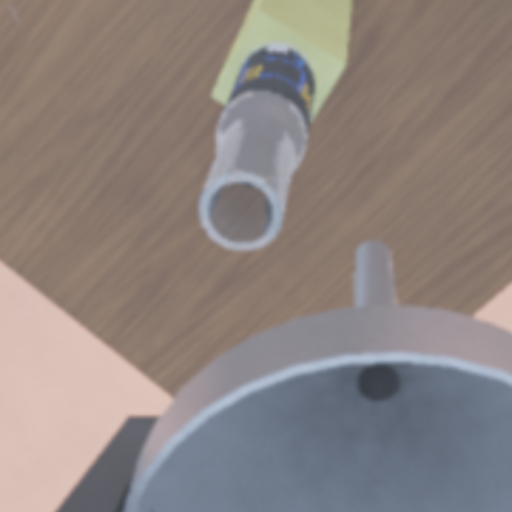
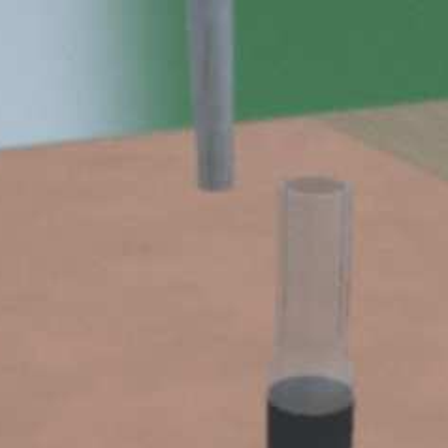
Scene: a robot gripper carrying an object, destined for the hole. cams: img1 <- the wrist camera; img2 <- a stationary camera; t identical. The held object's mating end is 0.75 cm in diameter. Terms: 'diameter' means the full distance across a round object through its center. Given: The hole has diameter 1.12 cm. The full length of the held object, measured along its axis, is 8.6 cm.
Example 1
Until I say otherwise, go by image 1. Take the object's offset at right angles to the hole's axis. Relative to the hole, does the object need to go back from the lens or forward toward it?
Forward toward the lens, 2.7 mm.

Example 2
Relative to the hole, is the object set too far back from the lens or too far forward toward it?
Too far back from the lens, 2.7 mm.

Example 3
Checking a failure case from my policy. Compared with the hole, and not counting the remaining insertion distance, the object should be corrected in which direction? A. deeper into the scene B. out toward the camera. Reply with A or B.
B

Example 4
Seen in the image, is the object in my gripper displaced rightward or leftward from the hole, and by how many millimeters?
Rightward, 23.1 mm

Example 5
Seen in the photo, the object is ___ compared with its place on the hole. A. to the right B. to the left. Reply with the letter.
A
